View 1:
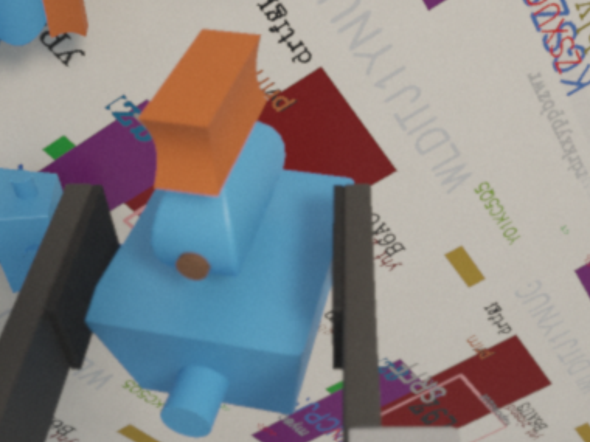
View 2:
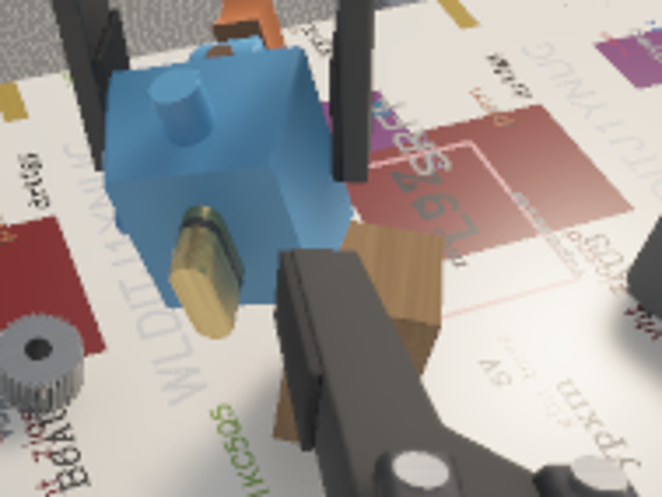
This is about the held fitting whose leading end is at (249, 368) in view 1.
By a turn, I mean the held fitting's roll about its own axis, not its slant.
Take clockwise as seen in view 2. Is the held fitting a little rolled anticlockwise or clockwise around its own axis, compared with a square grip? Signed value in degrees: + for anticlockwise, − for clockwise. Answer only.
11
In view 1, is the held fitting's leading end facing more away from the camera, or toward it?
Away
